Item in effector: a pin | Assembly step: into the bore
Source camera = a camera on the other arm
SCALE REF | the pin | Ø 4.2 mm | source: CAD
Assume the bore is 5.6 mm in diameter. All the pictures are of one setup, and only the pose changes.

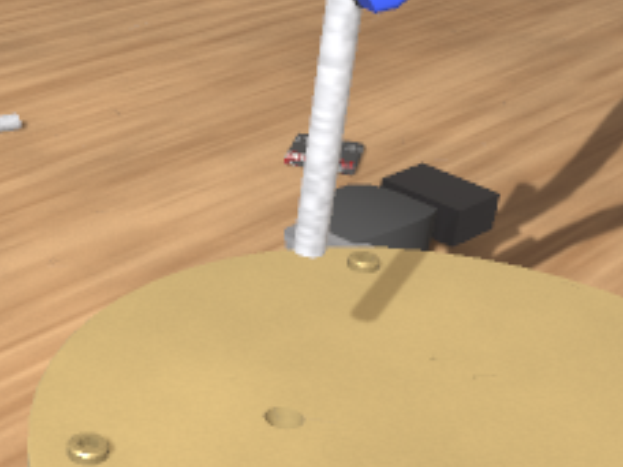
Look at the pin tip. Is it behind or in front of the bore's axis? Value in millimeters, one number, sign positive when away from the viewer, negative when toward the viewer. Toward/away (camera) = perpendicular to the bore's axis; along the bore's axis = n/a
1

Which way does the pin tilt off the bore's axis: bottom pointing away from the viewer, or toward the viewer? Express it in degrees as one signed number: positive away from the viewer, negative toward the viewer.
-0.3
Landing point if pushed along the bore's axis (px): [285, 412]

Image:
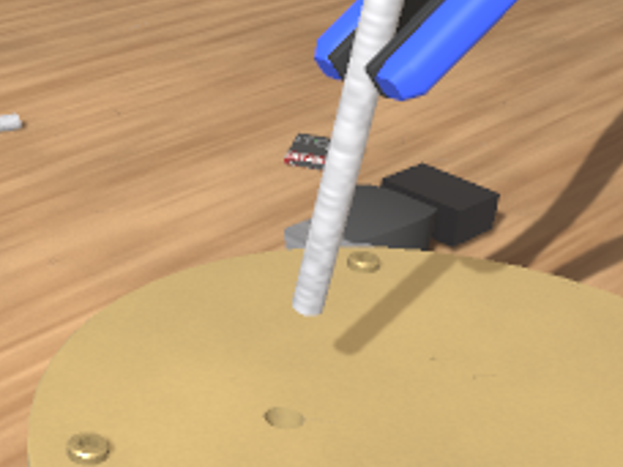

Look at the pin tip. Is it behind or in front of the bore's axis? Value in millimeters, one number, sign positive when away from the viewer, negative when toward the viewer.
1

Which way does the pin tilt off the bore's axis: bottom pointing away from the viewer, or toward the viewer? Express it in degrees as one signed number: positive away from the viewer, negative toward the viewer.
9.1
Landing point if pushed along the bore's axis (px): [291, 416]

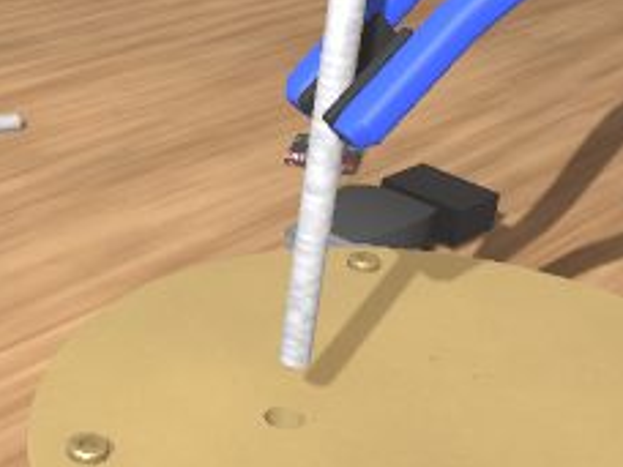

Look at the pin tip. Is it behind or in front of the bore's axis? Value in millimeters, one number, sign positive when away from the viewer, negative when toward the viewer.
0

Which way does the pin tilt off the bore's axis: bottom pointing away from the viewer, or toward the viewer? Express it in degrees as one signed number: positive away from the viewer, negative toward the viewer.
0.0
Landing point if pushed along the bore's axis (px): [285, 418]

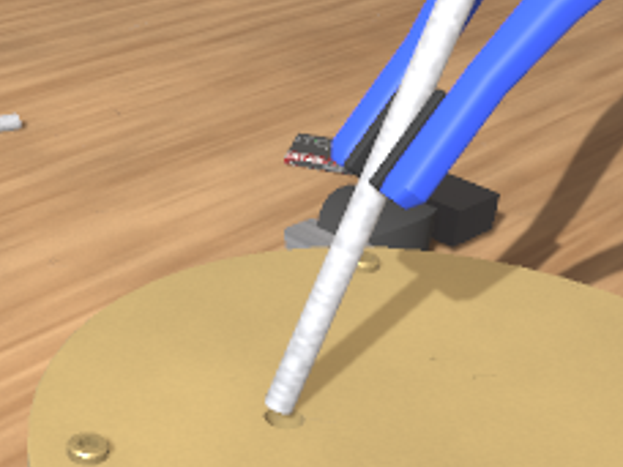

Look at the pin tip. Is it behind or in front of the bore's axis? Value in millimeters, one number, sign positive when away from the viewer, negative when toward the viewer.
1

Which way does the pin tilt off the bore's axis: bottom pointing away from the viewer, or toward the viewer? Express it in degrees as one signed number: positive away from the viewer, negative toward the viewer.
-8.8
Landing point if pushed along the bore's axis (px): [277, 411]

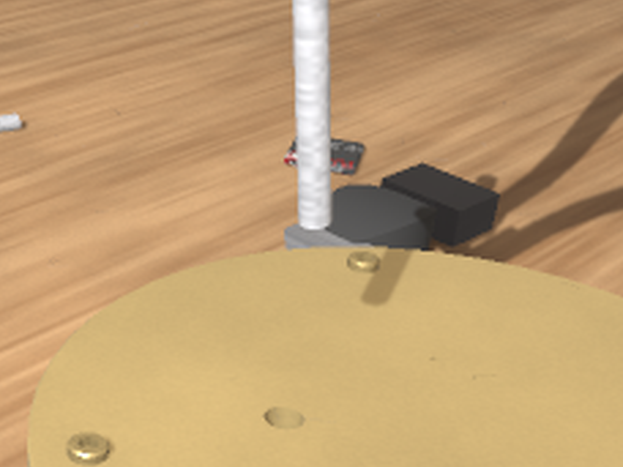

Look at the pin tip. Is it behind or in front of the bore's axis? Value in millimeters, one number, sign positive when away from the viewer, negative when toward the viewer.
3

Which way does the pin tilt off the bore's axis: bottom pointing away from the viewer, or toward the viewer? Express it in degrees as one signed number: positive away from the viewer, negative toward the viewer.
2.5
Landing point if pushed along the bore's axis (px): [287, 406]

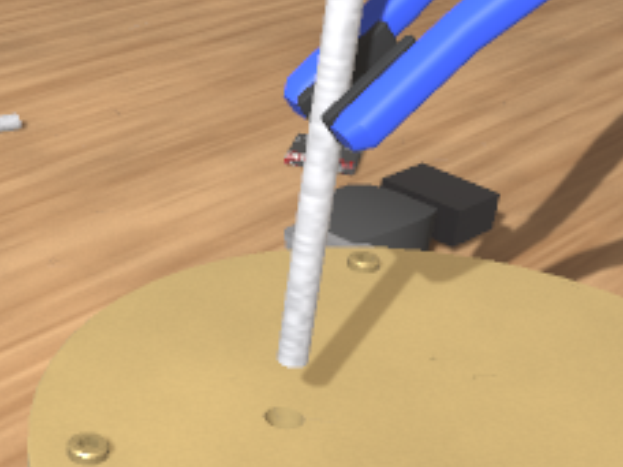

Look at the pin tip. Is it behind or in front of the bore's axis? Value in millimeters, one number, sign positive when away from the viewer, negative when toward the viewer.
0

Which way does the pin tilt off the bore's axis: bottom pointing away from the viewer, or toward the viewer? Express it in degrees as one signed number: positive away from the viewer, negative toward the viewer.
0.0
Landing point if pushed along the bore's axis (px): [284, 417]

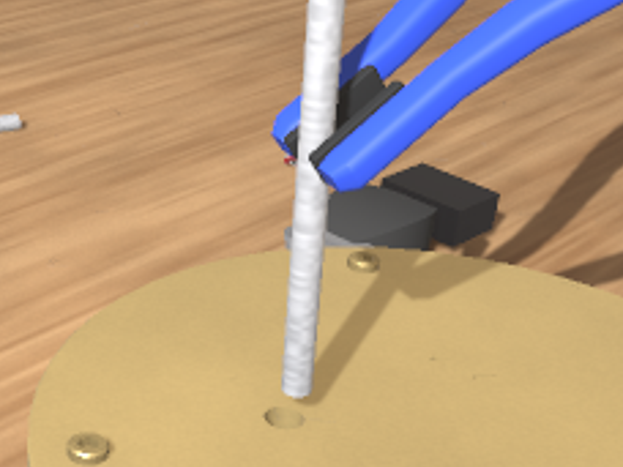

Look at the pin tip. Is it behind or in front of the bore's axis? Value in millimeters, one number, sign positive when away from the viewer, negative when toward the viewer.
1

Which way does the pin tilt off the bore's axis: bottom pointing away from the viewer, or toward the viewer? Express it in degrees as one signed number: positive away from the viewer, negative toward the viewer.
1.6
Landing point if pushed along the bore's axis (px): [292, 416]
